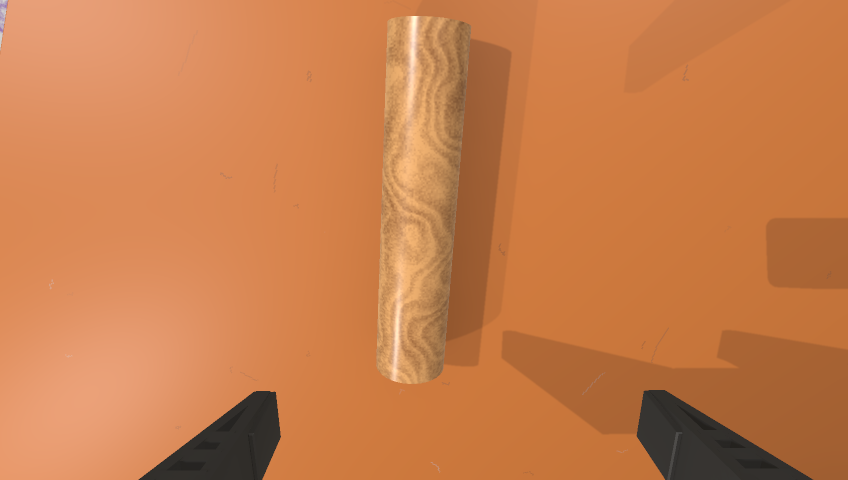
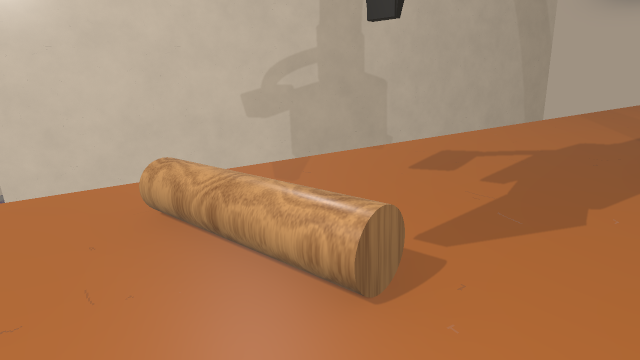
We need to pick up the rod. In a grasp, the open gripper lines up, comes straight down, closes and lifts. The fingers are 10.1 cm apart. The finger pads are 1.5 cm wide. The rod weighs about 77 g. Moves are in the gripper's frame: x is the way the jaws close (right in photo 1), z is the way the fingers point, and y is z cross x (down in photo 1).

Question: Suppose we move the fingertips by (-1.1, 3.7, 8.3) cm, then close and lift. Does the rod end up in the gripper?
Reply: Yes

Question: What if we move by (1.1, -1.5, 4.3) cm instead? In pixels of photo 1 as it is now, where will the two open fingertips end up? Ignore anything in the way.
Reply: (343, 300) and (620, 299)

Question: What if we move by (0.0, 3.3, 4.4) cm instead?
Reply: (321, 410) and (575, 410)
